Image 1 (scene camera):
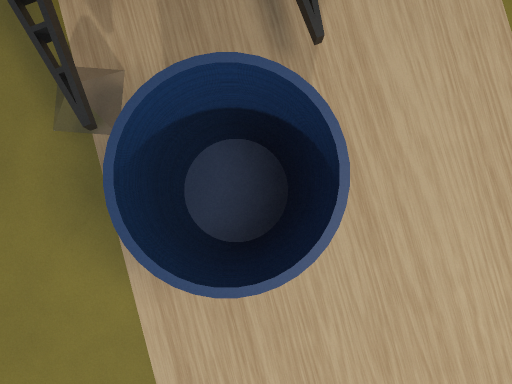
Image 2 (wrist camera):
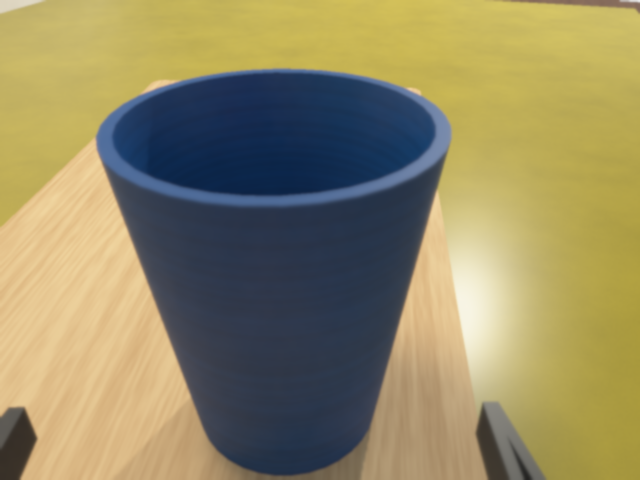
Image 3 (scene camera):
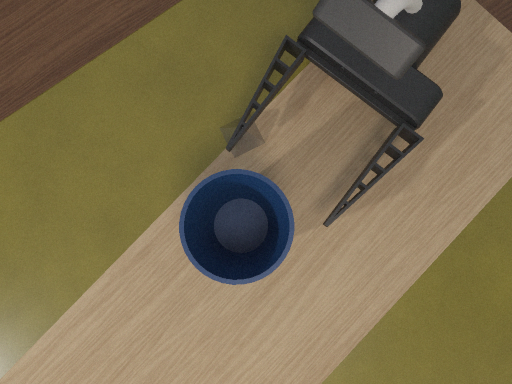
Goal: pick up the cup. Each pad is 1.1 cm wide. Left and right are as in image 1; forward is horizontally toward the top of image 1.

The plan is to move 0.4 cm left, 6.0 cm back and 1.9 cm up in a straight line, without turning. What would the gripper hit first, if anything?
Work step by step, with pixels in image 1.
Path of the gripper's tip: (205, 83) to (189, 224)
Height above the table: 4.4 cm to 6.3 cm
After 4.7 cm, a finger hits the cup at (313, 138).
Answer: The cup
